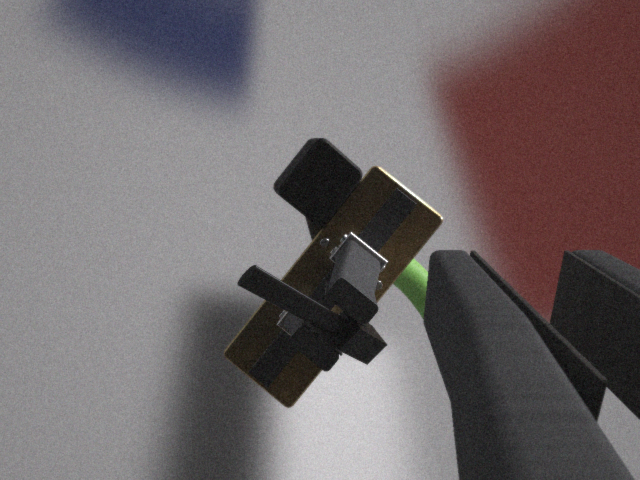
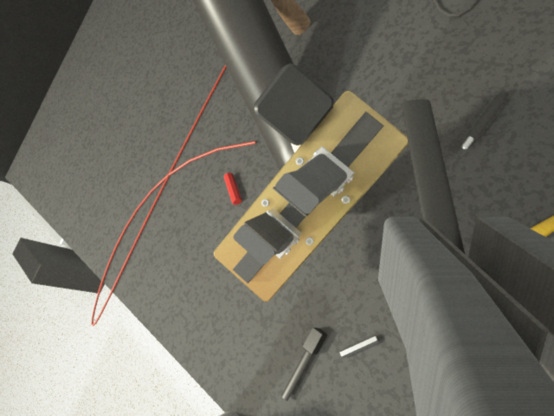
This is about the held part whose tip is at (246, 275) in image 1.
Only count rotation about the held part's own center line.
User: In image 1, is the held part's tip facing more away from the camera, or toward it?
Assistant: Toward
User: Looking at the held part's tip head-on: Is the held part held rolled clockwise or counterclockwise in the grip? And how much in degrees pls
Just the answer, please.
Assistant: Clockwise, 7.1°
